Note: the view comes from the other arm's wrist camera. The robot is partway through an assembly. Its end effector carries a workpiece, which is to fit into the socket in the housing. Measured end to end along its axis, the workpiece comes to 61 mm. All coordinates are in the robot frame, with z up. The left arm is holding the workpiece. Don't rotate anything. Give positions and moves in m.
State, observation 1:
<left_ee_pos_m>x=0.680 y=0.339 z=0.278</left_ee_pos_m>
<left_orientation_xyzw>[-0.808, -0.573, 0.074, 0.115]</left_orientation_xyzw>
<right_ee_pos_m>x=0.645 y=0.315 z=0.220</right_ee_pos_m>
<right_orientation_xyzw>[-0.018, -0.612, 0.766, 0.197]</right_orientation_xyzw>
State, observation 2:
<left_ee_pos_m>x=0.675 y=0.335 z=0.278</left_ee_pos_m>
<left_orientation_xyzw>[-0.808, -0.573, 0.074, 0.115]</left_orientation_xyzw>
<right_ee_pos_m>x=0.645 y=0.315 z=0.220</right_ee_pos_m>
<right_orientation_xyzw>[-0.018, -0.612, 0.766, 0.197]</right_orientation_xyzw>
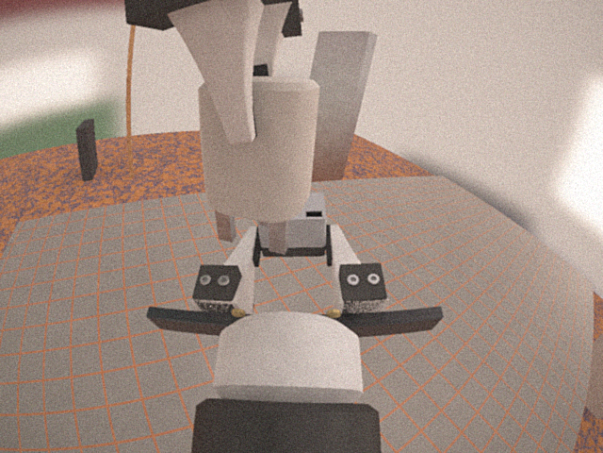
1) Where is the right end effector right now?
x=0.645 y=0.315 z=0.220

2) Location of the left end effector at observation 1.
x=0.680 y=0.339 z=0.278
